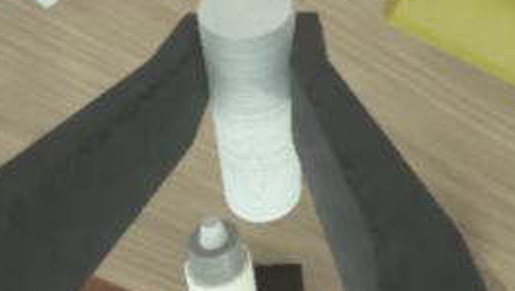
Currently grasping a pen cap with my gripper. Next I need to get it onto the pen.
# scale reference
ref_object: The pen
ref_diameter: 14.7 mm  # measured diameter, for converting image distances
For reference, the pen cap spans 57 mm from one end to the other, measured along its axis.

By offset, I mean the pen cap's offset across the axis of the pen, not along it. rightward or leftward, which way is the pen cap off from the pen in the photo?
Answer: rightward
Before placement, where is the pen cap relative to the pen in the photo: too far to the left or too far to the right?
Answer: It's too far to the right.
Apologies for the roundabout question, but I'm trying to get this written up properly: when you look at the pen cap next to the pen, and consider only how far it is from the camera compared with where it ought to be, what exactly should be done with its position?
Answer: Move it farther from the camera
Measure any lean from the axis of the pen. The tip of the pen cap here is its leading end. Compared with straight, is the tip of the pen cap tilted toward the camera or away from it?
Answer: The tip is tilted 11° away from the camera.
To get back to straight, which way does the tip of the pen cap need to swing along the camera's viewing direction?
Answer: Toward the camera
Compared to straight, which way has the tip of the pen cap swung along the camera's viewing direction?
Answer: Away from the camera
